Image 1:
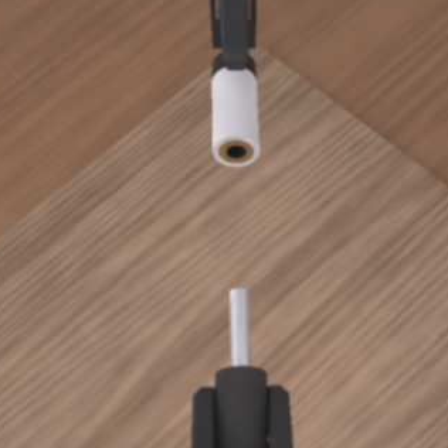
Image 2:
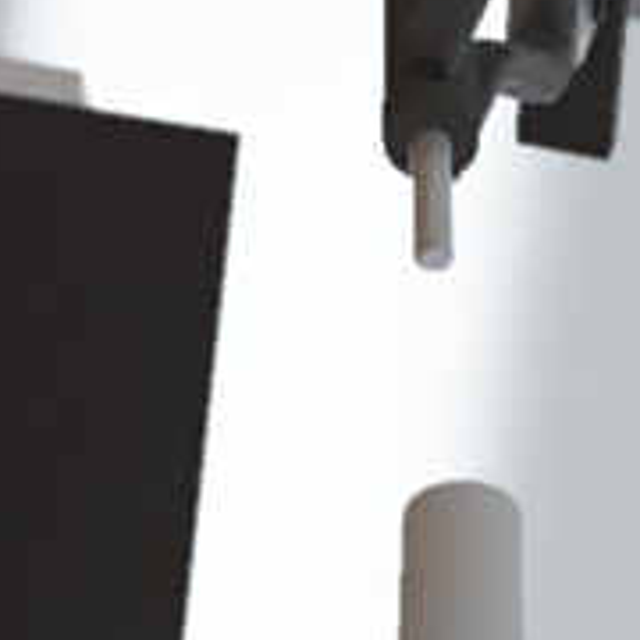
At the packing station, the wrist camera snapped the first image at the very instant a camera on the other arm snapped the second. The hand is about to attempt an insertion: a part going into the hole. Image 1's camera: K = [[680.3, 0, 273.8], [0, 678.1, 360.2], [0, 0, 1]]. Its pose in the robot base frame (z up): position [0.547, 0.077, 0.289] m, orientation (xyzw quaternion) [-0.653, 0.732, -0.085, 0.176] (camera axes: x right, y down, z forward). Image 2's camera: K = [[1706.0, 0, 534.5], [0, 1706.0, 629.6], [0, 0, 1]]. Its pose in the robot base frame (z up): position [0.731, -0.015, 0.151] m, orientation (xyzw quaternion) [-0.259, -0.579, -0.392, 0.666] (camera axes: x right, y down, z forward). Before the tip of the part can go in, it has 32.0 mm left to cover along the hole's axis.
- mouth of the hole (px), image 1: [236, 151]
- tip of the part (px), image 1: [239, 289]
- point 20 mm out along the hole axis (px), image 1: [238, 231]
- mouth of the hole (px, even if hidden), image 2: [461, 519]
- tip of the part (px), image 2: [434, 260]
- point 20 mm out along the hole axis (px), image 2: [462, 350]
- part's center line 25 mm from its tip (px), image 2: [430, 100]
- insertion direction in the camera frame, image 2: [0.02, 0.80, -0.60]
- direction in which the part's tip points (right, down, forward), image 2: [0.05, 0.79, -0.61]
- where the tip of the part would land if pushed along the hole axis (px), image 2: [428, 519]
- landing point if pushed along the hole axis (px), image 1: [236, 160]
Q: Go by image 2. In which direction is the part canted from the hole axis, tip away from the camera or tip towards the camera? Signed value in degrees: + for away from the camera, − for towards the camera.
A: -1
